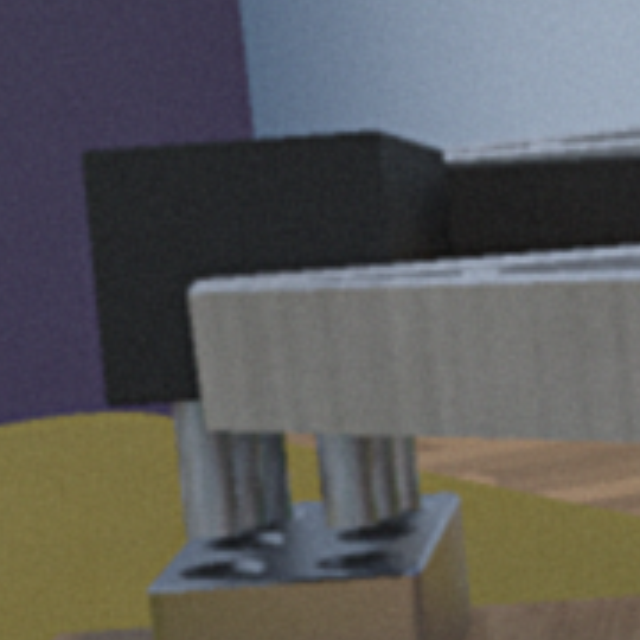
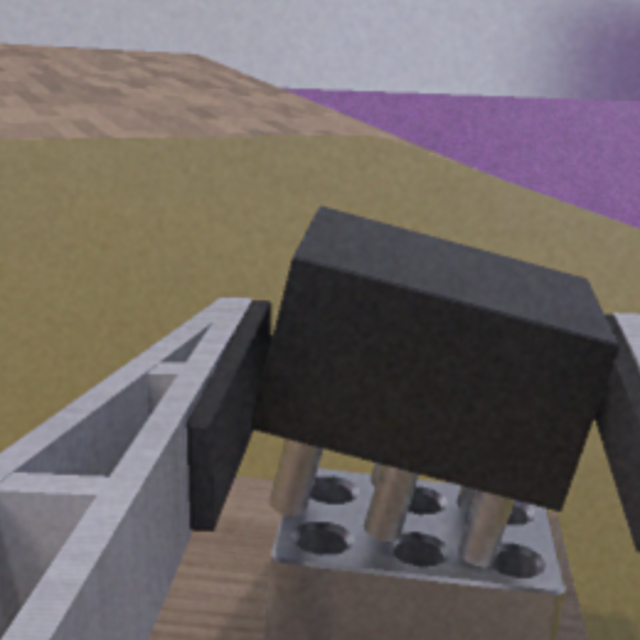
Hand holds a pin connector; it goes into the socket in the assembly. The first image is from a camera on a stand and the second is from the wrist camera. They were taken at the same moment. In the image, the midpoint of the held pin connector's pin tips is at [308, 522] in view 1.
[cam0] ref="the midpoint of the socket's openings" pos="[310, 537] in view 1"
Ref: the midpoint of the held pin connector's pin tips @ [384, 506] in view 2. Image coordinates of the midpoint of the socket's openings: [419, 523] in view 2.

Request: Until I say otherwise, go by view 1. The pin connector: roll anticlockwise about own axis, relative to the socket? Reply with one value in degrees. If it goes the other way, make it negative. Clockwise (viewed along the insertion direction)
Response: -1
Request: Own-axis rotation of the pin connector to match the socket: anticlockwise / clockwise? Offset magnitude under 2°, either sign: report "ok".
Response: ok
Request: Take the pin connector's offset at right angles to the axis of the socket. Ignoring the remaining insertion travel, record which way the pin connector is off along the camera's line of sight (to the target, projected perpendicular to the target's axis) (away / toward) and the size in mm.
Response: Toward, 4.8 mm
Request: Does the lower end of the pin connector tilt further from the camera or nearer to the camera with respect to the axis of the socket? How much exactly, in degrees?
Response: Nearer, 8°
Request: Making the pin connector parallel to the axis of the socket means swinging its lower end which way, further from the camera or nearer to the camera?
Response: Further
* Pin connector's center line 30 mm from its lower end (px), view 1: [276, 185]
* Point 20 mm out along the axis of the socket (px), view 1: [286, 319]
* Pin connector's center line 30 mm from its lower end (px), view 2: [448, 292]
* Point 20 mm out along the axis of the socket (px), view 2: [438, 382]
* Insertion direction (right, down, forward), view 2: [-0.12, 0.95, 0.27]
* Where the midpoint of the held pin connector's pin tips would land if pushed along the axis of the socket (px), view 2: [382, 522]
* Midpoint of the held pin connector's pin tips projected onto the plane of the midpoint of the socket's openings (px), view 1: [310, 548]
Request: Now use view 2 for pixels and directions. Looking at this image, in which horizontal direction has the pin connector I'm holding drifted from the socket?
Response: To the left.
